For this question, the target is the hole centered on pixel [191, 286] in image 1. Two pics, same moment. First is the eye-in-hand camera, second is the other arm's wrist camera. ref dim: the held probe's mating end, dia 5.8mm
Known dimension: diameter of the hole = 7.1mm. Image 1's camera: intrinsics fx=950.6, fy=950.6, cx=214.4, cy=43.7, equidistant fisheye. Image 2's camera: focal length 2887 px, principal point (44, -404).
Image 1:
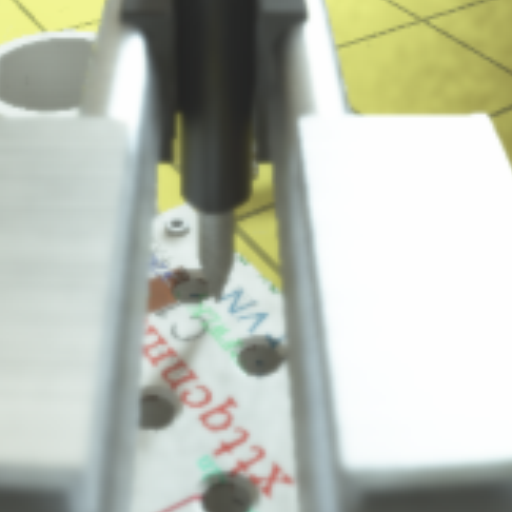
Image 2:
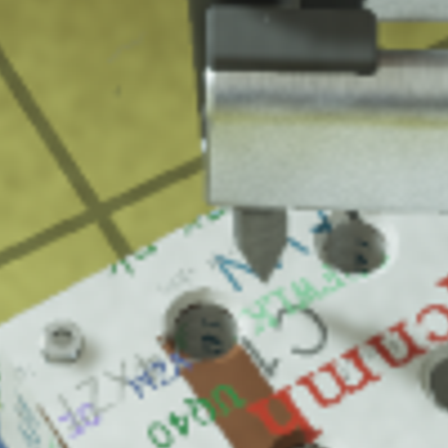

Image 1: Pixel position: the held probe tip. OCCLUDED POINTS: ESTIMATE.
(217, 302)

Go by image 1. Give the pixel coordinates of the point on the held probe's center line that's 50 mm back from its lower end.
(214, 16)

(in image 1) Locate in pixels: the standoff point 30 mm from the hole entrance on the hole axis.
(189, 139)

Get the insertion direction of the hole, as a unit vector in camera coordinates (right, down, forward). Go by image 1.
[0.00, 0.88, 0.47]

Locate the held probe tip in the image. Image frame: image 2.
(264, 281)

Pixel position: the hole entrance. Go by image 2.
(206, 325)

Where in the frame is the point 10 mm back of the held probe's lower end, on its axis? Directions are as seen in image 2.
(261, 230)

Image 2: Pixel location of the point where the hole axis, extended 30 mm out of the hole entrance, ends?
(210, 165)

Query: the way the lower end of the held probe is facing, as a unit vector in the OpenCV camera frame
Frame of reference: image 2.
[0.09, 0.70, 0.71]

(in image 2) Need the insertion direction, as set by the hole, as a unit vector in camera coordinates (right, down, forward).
[0.03, 0.71, 0.71]

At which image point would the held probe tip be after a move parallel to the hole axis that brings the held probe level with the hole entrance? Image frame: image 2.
(264, 292)

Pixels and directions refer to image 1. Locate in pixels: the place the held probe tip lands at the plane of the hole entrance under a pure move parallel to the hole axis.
(217, 311)

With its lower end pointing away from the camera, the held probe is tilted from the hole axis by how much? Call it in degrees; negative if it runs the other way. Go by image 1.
-4

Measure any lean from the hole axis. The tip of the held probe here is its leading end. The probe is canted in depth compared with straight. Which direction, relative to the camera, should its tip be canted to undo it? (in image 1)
Away from the camera

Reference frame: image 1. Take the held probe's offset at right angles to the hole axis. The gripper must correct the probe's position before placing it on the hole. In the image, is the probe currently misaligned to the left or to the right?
To the right

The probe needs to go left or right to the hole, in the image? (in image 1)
Left

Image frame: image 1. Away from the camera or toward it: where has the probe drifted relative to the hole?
Toward it
